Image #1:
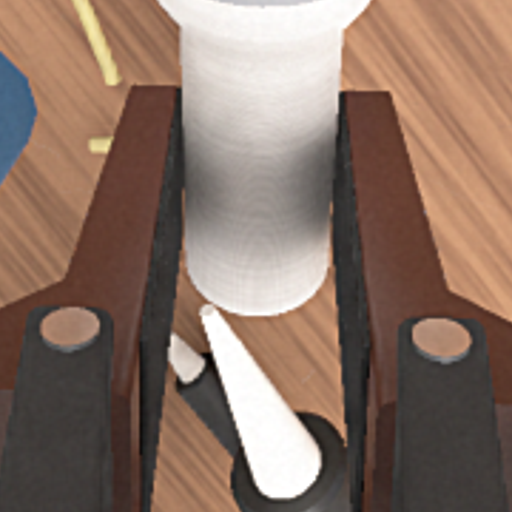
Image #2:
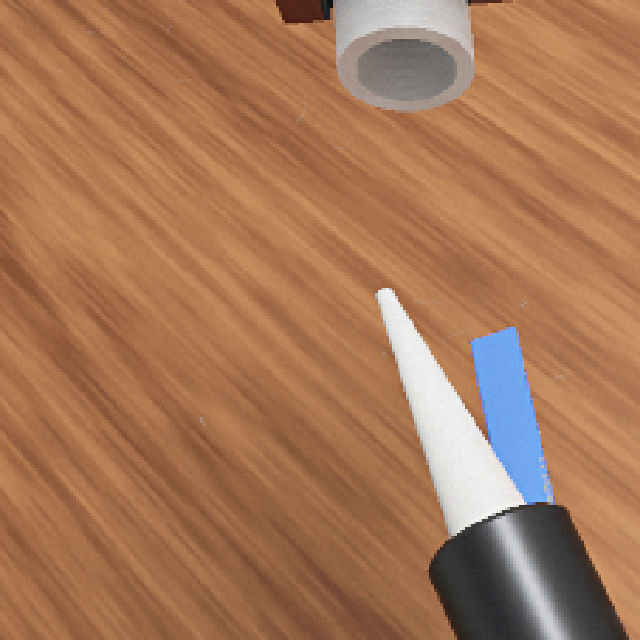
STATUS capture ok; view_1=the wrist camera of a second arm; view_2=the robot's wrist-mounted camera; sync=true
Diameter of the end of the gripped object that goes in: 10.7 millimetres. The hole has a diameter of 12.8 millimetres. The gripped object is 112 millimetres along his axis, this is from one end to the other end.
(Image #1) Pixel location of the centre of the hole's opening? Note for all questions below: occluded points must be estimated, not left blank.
(257, 254)
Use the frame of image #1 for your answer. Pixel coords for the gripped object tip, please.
(207, 310)
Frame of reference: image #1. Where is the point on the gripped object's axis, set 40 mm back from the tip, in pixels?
(293, 477)
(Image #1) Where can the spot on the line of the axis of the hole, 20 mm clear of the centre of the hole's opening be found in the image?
(254, 358)
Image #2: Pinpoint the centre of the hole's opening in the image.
(406, 71)
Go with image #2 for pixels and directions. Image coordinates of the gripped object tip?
(383, 293)
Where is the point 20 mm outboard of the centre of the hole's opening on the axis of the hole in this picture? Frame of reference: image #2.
(417, 211)
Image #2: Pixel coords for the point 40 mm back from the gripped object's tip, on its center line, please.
(507, 561)
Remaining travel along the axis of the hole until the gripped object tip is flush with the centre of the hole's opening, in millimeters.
25.0 mm
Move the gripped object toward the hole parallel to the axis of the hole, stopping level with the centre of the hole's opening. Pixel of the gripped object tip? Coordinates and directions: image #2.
(372, 125)
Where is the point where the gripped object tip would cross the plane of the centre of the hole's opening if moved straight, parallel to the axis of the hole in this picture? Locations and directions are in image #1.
(206, 183)
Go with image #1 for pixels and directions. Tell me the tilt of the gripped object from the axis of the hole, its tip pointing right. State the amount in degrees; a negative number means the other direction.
-19
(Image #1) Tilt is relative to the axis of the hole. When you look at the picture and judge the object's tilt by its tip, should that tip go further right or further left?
The tip should go further right.
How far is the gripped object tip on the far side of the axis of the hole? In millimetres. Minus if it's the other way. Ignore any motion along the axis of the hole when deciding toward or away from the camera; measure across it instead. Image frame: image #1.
11.0
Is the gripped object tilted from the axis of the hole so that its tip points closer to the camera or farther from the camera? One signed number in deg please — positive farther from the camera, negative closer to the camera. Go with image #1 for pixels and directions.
2
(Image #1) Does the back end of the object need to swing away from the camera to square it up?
Yes
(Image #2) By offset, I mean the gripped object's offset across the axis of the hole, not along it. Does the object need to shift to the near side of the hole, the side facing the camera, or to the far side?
near
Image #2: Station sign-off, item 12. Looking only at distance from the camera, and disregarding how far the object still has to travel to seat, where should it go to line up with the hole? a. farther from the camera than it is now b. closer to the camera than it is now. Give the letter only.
b
